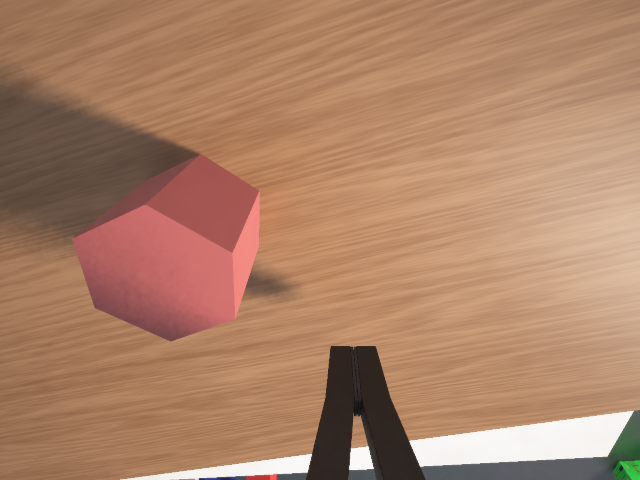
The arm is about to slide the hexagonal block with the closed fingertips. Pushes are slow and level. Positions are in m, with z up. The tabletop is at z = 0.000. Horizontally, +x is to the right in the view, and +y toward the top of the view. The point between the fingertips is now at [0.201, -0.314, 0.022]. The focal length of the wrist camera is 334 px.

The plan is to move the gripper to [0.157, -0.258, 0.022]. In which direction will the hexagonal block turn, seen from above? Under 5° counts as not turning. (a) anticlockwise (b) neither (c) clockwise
a

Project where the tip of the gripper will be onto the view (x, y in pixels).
[216, 225]
